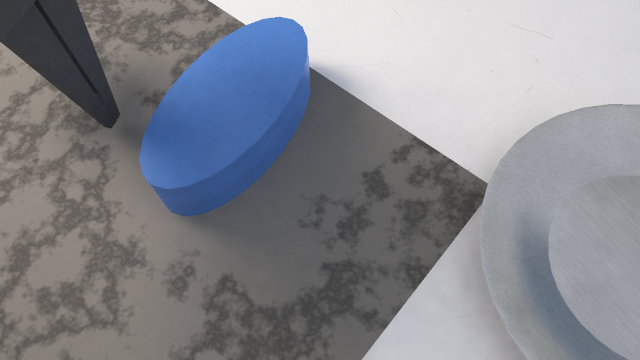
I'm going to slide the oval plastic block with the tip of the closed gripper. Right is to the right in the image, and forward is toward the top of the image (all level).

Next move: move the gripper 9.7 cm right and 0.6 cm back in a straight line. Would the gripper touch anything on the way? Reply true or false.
true
